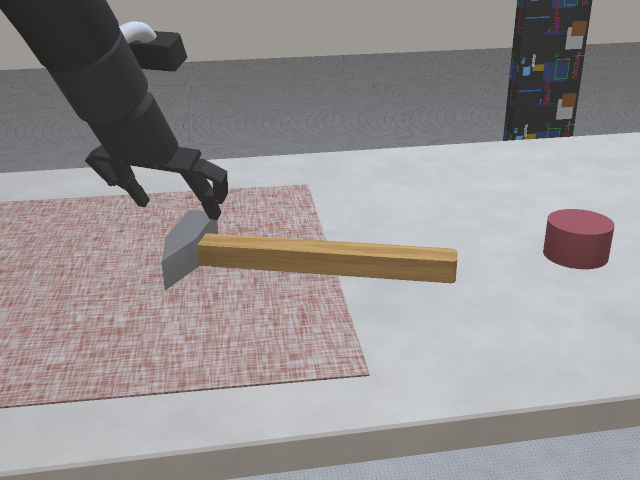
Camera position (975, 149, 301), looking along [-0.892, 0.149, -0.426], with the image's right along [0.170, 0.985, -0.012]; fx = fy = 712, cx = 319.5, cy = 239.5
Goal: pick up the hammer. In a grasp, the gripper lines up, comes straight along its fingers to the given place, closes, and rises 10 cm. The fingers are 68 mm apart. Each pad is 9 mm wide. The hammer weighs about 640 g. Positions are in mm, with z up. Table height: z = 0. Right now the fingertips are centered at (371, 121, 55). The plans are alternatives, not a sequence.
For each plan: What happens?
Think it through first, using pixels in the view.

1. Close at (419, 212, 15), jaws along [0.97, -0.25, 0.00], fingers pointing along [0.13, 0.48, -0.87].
Open fingertips: (282, 282) and (291, 246)
Their height above the table: 15 mm
Way in: a finger hits the hammer at (283, 238).
Answer: A finger hits the hammer on the way in.

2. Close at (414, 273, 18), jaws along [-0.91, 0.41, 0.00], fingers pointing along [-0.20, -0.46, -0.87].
Open fingertips: (345, 269) and (360, 237)
Their height above the table: 18 mm
Way in: clear.
The fingers overlap it by 7 mm from their tips.
Width at the pads: 26 mm
Once gripped, the pads press on it about 5° from head-on.
Weight: about 640 g
Center of mass: (205, 244)
That's more twist than the pads can resist.
Answer: It swings in the fingers, since they grip too far from its center of mass.
